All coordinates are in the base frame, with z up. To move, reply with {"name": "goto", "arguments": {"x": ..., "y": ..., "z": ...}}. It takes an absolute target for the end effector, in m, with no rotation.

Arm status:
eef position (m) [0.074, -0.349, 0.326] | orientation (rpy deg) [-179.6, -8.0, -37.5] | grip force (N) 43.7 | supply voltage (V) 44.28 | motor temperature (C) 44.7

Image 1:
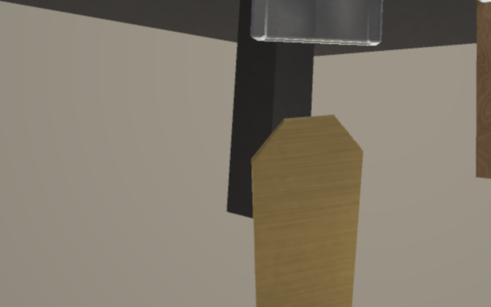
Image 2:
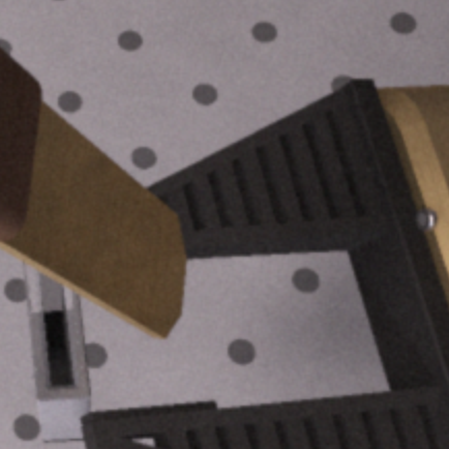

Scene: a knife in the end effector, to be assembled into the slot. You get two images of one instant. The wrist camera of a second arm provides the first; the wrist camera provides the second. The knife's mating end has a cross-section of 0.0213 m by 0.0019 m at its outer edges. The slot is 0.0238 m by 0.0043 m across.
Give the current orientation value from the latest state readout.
[-179.6, -8.0, -37.5]
